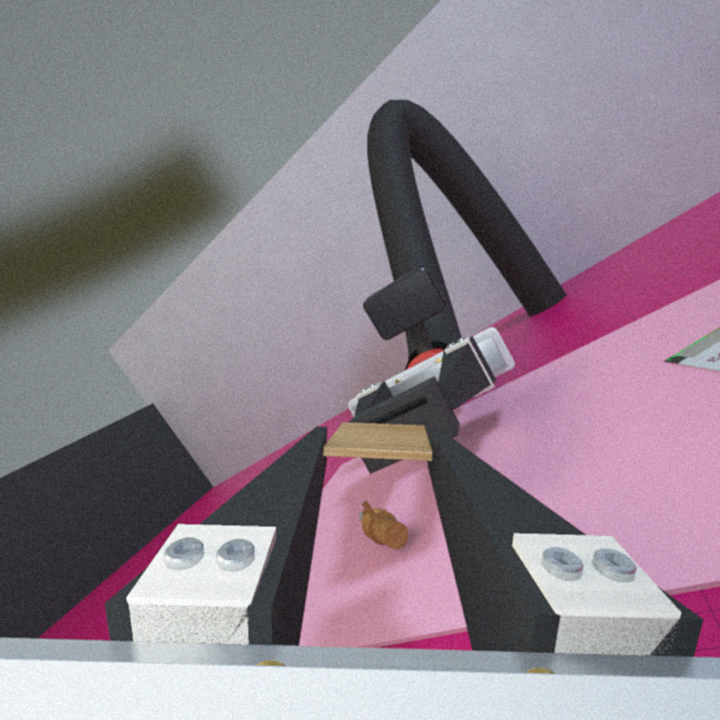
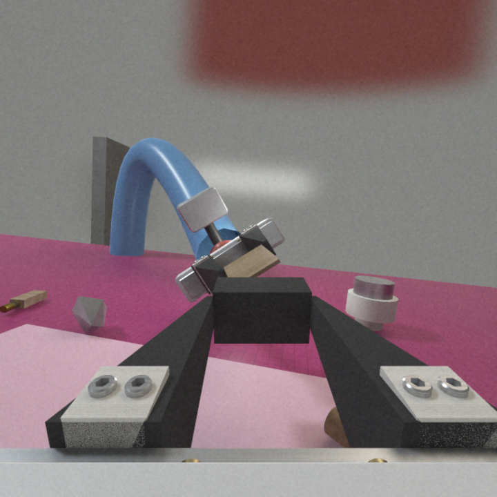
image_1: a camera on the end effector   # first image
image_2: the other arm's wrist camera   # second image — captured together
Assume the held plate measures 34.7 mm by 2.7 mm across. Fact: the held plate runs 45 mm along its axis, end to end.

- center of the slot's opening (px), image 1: (392, 414)
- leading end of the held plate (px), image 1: (382, 427)
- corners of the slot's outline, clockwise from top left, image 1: (359, 426), (424, 395), (428, 402), (363, 433)
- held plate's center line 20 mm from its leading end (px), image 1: (380, 437)
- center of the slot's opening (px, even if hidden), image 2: (257, 286)
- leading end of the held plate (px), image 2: (256, 274)
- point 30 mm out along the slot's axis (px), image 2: (256, 270)
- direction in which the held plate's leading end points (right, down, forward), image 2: [0.21, 0.21, -0.95]
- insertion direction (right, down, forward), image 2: [0.00, 0.23, -0.97]
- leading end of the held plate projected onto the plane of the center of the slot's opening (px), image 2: (257, 286)
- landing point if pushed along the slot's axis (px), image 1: (393, 415)

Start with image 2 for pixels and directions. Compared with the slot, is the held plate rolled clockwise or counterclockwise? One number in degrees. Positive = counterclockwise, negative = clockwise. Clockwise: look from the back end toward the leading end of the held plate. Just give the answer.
-29

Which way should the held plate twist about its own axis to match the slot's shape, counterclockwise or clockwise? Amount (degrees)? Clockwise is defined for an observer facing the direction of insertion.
counterclockwise, 29°

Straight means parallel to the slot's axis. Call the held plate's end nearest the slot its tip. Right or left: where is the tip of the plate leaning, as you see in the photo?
right

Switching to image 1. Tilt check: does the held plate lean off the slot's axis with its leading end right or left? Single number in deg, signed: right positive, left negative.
-11

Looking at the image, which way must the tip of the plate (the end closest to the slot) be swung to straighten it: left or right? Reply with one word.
right
